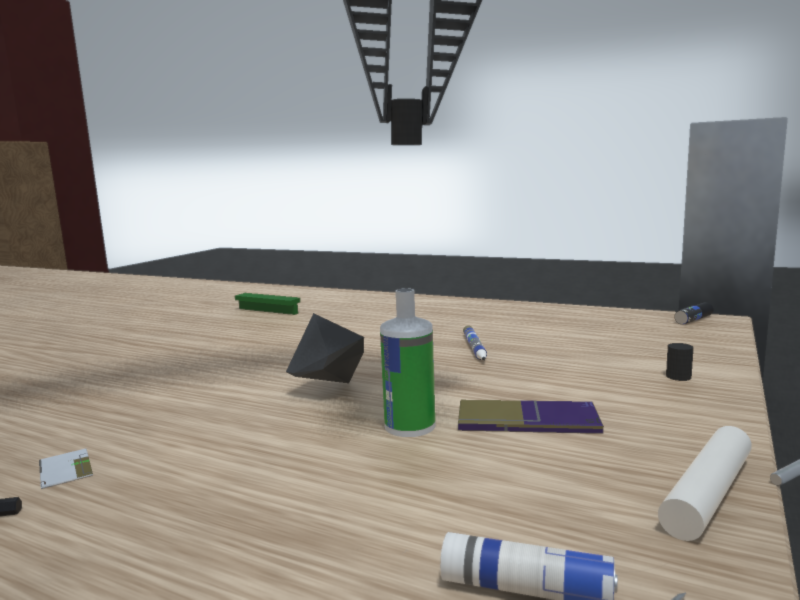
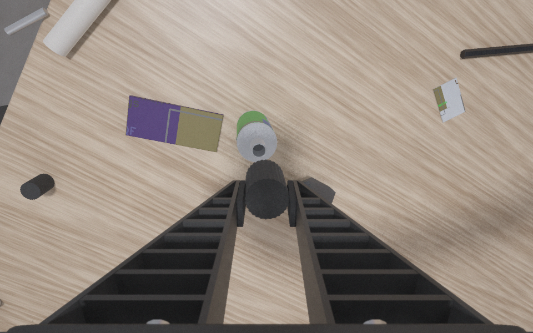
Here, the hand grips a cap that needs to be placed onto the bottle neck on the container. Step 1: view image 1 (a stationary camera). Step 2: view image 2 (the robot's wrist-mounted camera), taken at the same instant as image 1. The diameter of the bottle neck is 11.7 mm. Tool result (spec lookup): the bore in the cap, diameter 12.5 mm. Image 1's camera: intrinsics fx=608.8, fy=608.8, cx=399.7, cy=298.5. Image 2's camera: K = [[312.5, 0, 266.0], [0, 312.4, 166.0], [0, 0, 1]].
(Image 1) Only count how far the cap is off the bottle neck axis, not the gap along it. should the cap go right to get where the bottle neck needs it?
no

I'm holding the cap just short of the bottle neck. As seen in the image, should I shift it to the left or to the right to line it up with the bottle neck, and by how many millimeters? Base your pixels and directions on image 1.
To the left, 4.1 mm

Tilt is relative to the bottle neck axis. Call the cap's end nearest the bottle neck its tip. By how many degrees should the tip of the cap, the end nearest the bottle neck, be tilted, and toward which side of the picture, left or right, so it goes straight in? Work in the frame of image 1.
2° to the right

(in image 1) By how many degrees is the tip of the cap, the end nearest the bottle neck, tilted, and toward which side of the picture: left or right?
2° to the left

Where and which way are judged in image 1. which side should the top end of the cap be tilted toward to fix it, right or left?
left

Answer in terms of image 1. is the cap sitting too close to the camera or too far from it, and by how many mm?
too close to the camera, 11.0 mm
